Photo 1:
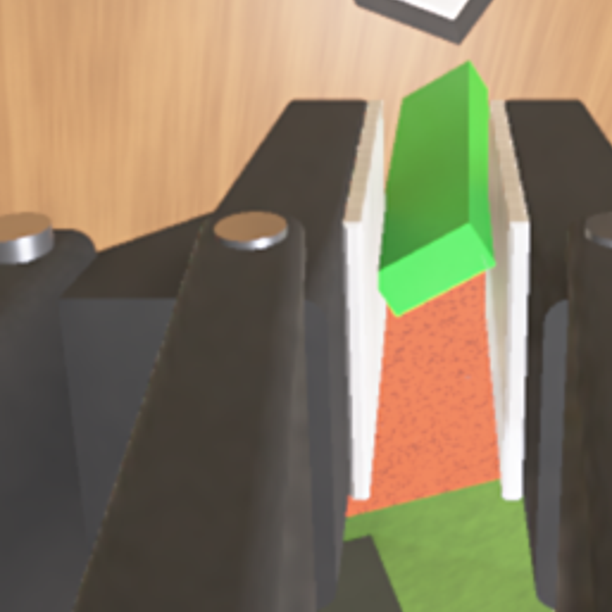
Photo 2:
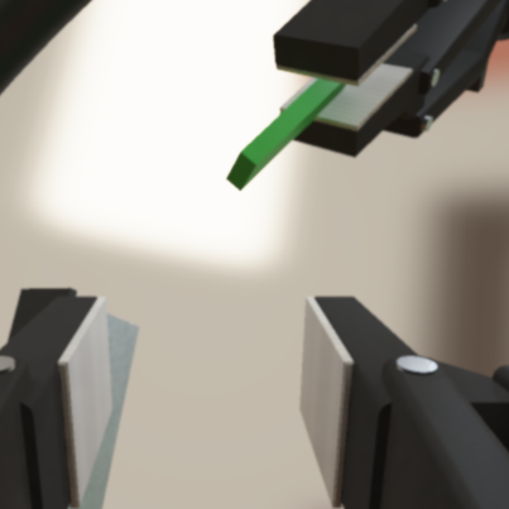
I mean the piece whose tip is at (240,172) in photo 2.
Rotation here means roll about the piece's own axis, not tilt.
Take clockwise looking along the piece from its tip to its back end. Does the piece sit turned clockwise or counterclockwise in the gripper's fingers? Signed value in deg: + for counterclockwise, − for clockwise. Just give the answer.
-32
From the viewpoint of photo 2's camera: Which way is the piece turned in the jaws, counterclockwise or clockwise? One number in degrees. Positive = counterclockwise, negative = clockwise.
-32
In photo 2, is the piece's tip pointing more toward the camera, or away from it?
toward
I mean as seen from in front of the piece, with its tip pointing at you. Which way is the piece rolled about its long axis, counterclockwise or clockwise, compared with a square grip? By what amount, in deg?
32 degrees clockwise
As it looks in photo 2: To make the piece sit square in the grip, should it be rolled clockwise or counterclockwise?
counterclockwise
